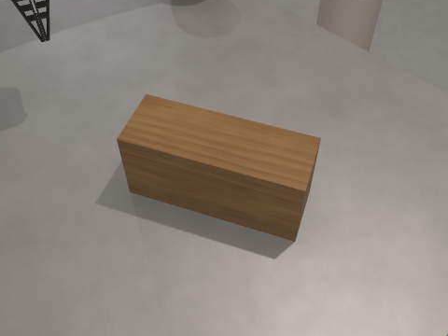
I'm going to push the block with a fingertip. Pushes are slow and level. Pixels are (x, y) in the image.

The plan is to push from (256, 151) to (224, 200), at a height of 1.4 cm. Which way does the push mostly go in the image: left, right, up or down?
down

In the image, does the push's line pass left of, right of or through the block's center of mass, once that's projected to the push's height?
Right of it

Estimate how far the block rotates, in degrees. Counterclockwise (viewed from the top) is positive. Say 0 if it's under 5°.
-24
